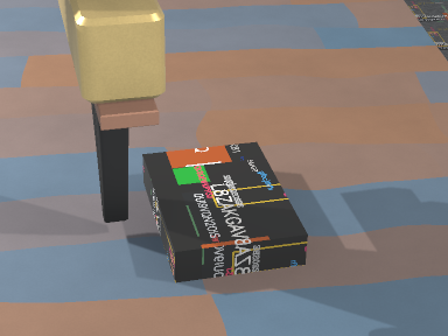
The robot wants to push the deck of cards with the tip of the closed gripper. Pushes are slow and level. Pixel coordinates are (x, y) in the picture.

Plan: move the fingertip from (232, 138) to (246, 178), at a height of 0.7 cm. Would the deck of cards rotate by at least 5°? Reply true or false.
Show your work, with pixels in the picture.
In the picture, it goes mostly down.
The center of mass is at (219, 206).
The push's line passes right of the center of mass.
Pushing down, right of the center of mass, turns it clockwise.
Answer: true
